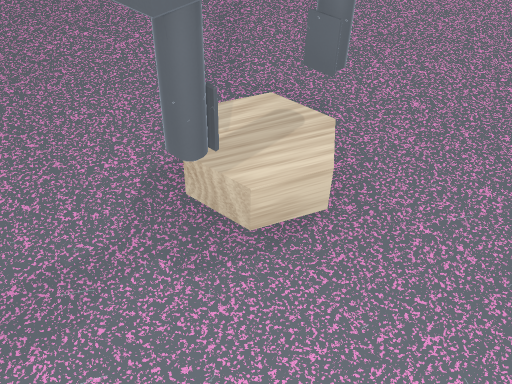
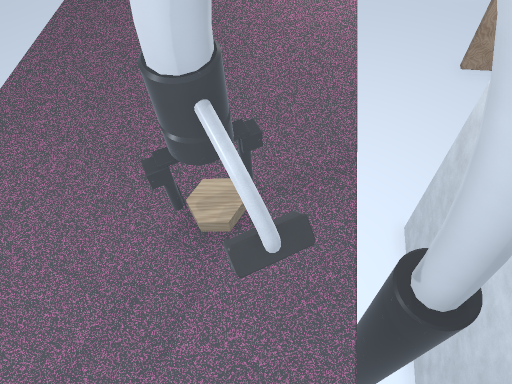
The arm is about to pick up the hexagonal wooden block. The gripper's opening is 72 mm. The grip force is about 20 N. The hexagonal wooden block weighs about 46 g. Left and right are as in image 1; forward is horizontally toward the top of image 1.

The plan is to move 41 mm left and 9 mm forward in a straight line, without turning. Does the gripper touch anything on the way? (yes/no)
no
